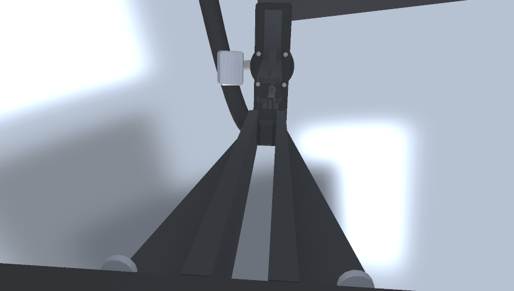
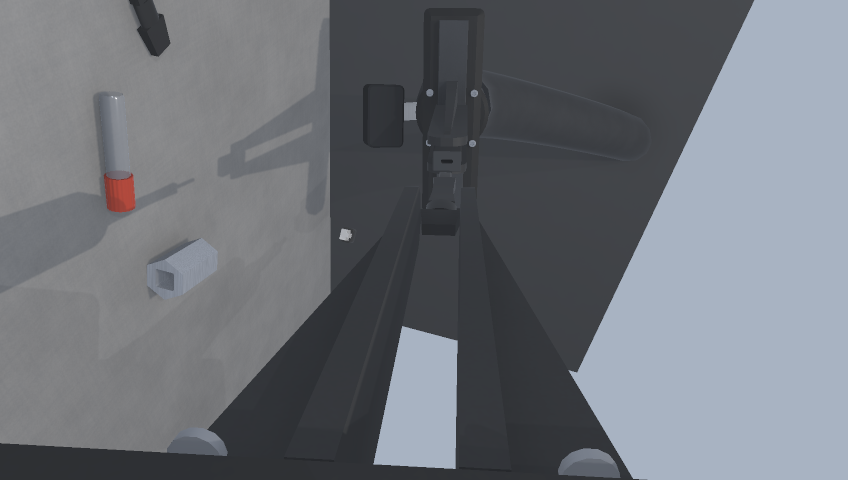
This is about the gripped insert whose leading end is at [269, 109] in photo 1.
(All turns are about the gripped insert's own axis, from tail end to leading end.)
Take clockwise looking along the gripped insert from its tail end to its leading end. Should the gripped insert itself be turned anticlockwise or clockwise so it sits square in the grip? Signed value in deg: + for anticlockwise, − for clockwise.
0.0
